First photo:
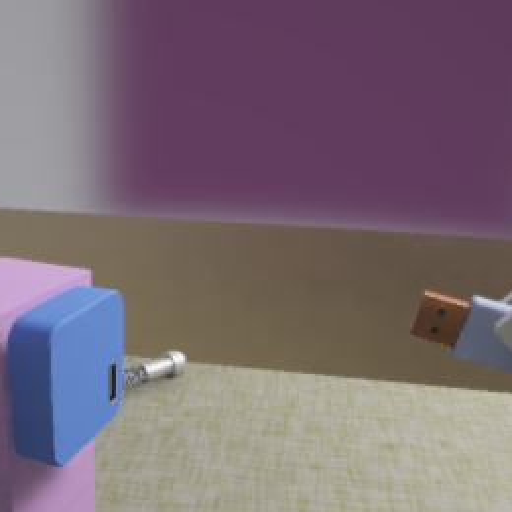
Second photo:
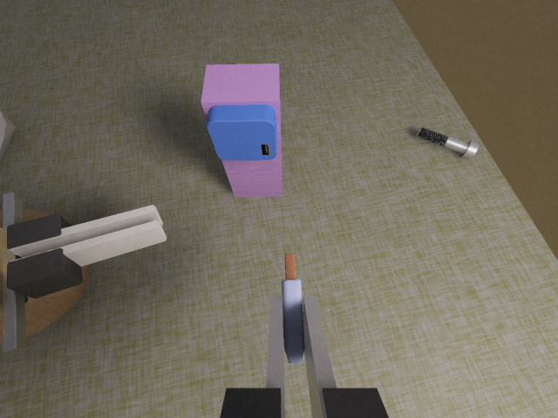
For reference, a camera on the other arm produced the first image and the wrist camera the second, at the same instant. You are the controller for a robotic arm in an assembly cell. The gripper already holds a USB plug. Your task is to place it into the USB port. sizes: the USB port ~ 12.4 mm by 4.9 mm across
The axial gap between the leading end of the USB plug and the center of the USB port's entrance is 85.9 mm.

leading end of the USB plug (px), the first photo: (416, 312)
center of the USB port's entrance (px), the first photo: (112, 382)
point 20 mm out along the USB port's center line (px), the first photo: (170, 395)
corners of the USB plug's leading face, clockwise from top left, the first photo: (424, 290), (424, 294), (409, 334), (409, 329)
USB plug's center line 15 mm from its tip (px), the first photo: (473, 328)
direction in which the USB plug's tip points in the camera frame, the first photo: [-0.92, -0.31, 0.25]
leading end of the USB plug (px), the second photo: (289, 254)
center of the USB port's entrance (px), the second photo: (265, 150)
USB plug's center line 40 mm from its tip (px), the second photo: (293, 343)
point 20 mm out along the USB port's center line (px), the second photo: (264, 174)
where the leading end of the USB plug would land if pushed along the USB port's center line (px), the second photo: (287, 117)
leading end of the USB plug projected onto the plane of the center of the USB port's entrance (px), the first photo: (134, 271)

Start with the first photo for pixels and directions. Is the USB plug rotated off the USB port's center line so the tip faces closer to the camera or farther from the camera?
closer

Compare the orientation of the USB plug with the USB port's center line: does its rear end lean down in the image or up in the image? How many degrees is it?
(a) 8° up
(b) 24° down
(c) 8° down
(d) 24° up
c

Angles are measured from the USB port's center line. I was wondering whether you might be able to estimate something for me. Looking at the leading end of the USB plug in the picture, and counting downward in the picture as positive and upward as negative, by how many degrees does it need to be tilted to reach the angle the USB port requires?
+8°

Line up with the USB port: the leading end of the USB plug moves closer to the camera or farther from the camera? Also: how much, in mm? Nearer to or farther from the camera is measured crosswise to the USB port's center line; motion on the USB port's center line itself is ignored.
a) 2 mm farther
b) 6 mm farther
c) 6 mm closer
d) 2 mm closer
d

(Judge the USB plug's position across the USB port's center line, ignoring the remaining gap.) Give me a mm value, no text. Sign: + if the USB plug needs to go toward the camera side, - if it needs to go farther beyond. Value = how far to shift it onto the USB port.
2

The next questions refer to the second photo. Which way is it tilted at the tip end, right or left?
left

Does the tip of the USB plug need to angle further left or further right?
Further right
